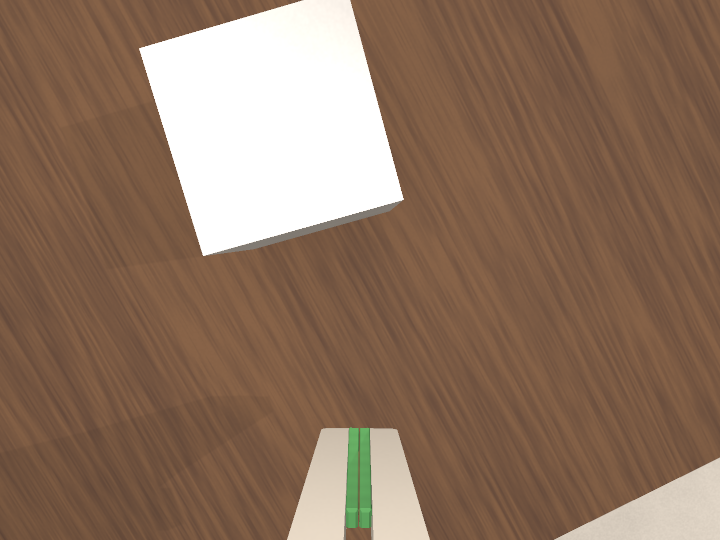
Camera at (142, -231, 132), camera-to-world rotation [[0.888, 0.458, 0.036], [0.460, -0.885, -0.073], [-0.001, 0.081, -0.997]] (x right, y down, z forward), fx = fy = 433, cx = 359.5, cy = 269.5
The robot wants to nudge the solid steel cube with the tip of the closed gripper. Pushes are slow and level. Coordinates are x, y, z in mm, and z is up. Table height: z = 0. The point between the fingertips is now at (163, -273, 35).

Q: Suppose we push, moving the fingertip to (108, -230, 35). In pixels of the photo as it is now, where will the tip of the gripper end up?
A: (230, 159)

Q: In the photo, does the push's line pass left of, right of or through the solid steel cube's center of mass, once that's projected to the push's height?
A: Left of it

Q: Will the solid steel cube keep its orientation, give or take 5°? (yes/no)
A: no

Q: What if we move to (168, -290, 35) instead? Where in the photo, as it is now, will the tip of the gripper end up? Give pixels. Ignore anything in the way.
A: (345, 508)
